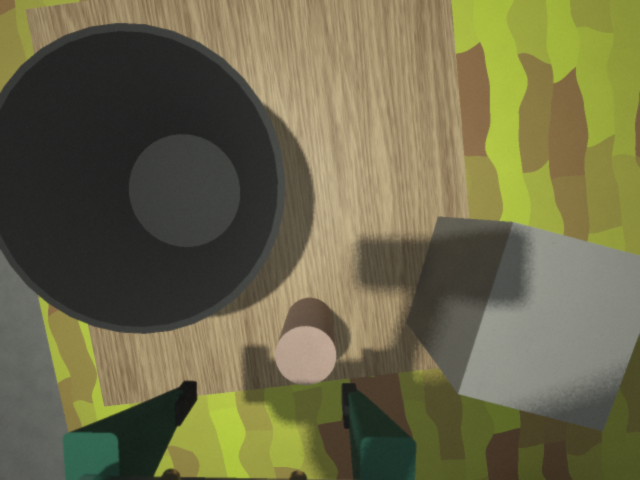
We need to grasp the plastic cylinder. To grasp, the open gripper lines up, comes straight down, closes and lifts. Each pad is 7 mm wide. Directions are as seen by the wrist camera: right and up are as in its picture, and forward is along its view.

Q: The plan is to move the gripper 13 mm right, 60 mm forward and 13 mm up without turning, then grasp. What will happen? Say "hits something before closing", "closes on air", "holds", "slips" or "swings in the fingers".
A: holds
